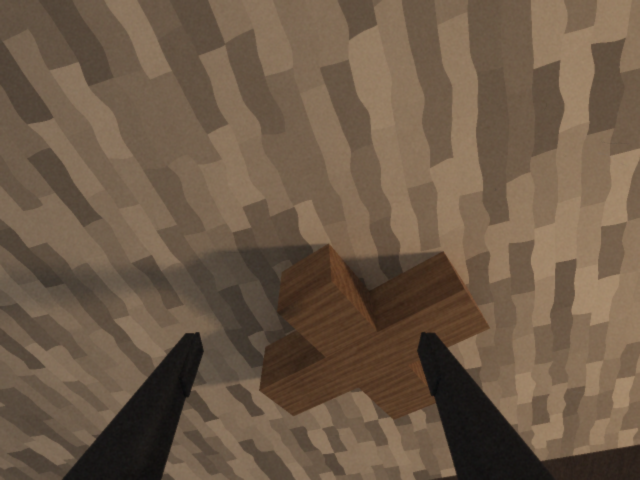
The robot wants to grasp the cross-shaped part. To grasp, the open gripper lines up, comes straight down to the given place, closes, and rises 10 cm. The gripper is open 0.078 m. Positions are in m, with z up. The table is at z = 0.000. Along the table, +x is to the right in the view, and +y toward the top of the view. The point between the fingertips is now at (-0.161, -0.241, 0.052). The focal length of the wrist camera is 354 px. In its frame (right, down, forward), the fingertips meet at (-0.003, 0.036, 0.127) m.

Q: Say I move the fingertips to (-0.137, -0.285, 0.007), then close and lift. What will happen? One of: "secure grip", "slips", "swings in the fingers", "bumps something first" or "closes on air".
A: secure grip

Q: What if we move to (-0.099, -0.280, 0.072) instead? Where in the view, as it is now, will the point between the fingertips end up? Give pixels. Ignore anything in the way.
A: (479, 455)

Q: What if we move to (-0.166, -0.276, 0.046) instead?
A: (299, 389)

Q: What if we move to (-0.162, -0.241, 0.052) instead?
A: (308, 341)

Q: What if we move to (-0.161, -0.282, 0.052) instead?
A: (312, 411)

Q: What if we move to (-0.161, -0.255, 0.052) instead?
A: (311, 367)
